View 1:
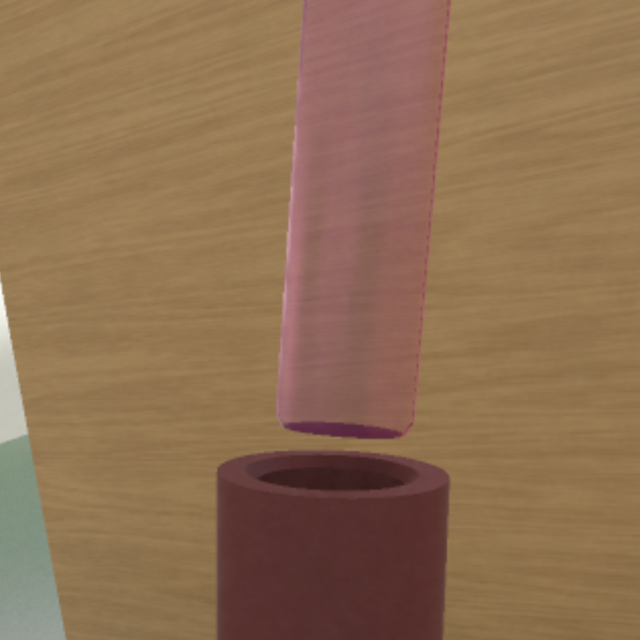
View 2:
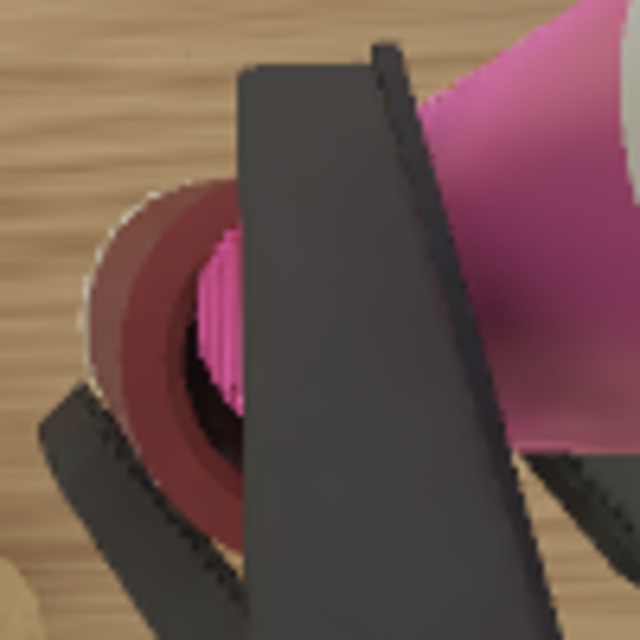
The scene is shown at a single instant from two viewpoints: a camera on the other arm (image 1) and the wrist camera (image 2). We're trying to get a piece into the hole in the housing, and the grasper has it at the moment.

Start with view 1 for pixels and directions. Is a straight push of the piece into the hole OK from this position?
No. Swing the piece's back end 3° left and 3° to the near side, pivoting on its leading end. Move the piece 1.0 mm left and 1.9 mm to the near side. Then push it straight in.
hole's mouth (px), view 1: (329, 471)
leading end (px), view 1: (342, 429)
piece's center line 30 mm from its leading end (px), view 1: (371, 56)
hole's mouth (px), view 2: (303, 366)
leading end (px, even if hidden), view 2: (307, 321)
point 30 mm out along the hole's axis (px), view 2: (381, 402)
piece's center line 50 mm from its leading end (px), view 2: (496, 267)
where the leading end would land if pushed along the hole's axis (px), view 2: (300, 319)
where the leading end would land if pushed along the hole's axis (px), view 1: (342, 466)
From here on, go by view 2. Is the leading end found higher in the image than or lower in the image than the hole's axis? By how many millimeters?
higher, 2.2 mm
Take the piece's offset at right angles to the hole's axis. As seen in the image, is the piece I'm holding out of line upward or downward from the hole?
upward
